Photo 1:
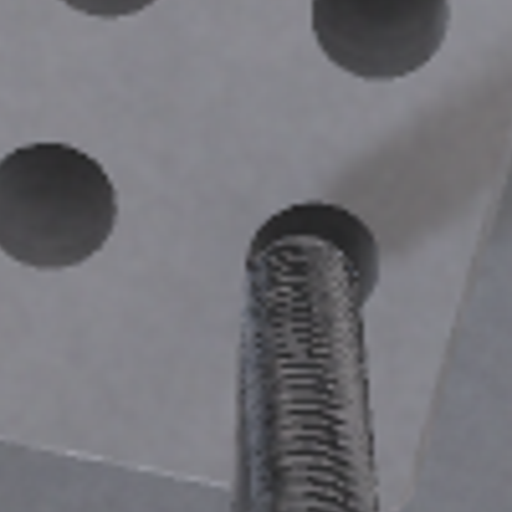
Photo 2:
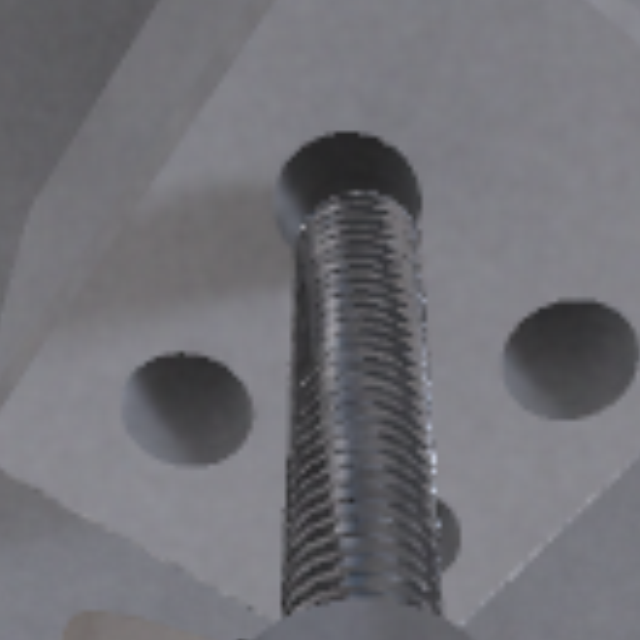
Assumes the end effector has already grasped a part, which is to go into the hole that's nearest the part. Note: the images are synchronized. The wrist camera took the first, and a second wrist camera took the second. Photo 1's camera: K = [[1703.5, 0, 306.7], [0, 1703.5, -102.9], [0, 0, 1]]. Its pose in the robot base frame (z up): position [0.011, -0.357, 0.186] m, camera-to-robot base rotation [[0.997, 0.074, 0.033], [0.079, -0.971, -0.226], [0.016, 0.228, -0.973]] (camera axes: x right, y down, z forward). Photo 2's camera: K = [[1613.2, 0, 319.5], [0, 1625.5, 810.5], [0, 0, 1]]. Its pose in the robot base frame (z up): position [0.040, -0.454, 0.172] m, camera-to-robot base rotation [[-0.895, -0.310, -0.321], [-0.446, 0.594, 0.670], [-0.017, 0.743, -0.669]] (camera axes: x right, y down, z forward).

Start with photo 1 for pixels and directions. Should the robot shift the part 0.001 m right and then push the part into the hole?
Yes. It's already straight, so go ahead.
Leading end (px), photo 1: (300,287)
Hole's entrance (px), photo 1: (313,265)
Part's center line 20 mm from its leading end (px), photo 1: (303,448)
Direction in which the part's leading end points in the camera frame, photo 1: [-0.01, -0.23, 0.97]
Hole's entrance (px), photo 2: (347,205)
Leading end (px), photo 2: (358,249)
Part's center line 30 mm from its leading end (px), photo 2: (361,563)
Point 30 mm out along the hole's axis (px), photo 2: (343,498)
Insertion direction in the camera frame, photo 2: [0.02, -0.74, 0.67]
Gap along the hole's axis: 0.004 m
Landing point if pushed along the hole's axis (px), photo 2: (358,215)
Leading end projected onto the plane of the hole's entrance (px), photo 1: (300,260)
